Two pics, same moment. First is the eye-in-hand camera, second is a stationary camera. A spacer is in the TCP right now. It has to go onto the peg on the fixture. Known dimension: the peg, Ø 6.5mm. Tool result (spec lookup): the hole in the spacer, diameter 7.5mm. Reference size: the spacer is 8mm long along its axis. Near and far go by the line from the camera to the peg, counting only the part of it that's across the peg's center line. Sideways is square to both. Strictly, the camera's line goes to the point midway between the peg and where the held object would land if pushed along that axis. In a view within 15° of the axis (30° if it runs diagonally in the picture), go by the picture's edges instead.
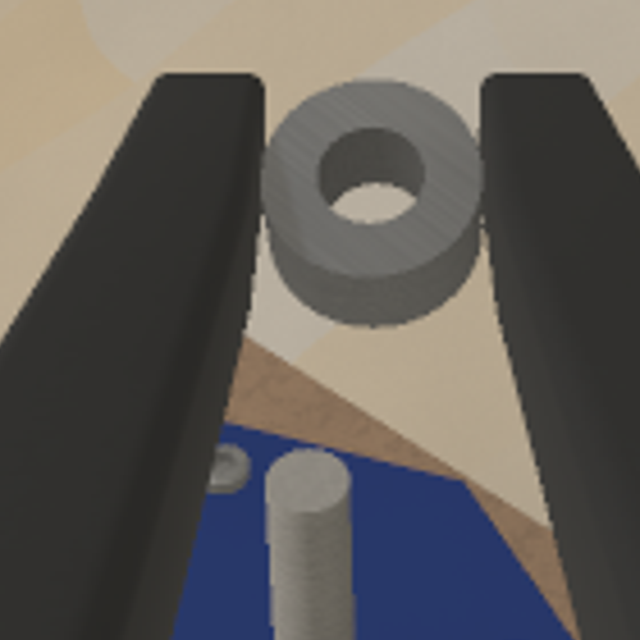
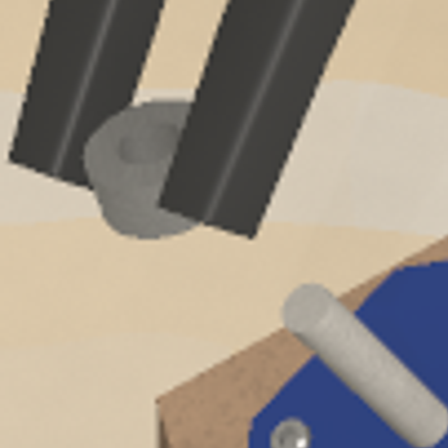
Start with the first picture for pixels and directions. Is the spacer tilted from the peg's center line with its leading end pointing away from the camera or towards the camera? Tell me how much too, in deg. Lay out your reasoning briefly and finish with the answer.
If it were straight, the spacer would be seen about 51° from end-on
It's seen about 29° from end-on
Its back end leans 51 - 29 = 22° towards the camera, so its leading end points away from the camera
=> away, 22°

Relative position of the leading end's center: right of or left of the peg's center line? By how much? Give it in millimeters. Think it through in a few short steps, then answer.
Leading end at x=375, y=229, peg at x=307, y=480
Gap along the axis ≈ 24.4 mm
Pushed straight on, it lands at x=381, y=481
Its miss has a component of 74.2 px right
Scale that way ≈ 12.96 px/mm
Offset = 74.2 / 12.96 = 5.7 mm
=> right, 5.7 mm

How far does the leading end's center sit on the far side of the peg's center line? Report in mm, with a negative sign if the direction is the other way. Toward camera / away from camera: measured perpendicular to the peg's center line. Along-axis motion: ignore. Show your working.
The first picture: leading end at x=375, y=229, peg at x=307, y=480
The second picture: leading end at x=167, y=195, peg at x=305, y=307
Let g be the gap along the axis, d the offset away from the first picture's camera, and s the offset to the right in the first picture
s ≈ 5.7 mm
In the first picture it looks 16.7 mm out along the axis: 0.7 g + 0.71 d - 0.02 s = 16.7
In the second picture it looks 20.1 mm out along the axis: 0.65 g - 0.29 d + 0.7 s = 20.1
Solving: g = 24.6 mm, d = -0.5 mm
=> -0.5

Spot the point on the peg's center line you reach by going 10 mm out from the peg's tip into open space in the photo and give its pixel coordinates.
x=303, y=381

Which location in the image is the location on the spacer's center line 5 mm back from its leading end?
x=372, y=194

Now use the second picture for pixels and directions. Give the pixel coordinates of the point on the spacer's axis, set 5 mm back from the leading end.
x=156, y=162

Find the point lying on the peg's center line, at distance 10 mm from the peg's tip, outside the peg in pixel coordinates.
x=265, y=267

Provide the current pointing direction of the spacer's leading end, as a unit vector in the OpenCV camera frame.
[0.28, 0.73, 0.63]

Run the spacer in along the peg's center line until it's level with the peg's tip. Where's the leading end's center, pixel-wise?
x=270, y=293
